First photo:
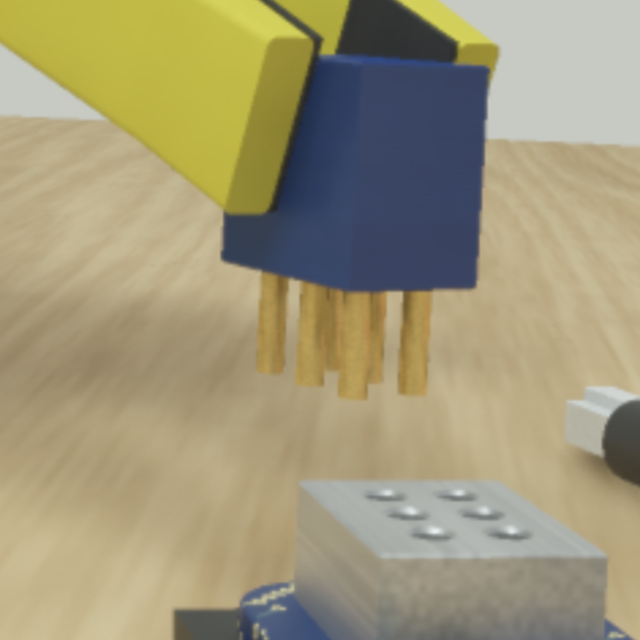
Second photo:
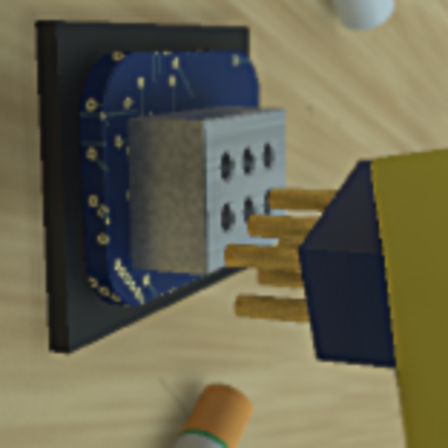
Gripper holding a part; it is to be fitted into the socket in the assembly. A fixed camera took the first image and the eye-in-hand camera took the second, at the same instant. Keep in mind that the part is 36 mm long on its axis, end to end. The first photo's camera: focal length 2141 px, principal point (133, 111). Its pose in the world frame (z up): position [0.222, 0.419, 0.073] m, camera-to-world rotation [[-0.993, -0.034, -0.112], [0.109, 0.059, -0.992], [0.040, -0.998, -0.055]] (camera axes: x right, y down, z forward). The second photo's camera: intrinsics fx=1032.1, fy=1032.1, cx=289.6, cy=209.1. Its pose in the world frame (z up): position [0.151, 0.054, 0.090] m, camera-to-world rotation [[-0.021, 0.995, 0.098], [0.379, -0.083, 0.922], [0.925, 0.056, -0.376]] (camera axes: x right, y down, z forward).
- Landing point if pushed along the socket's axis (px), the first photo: (335, 470)
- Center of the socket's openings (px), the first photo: (444, 513)
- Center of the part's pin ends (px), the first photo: (339, 382)
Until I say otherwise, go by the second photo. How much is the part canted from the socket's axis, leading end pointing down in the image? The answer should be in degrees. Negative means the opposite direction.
+1
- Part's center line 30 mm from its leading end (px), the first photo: (354, 114)
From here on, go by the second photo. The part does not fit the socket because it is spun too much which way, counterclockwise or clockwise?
counterclockwise
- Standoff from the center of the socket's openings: 10.0 mm
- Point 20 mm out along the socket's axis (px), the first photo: (453, 321)
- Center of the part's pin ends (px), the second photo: (256, 250)
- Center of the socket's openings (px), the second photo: (249, 185)
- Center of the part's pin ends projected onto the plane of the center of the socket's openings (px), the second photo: (193, 245)
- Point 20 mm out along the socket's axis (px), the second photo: (368, 191)
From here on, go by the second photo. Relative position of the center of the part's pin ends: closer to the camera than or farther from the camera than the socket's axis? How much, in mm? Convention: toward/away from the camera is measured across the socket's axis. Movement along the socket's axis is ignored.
Closer, 18.2 mm
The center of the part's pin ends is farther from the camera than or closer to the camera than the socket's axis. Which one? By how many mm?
Closer, 18.2 mm
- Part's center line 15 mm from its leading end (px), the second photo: (357, 256)
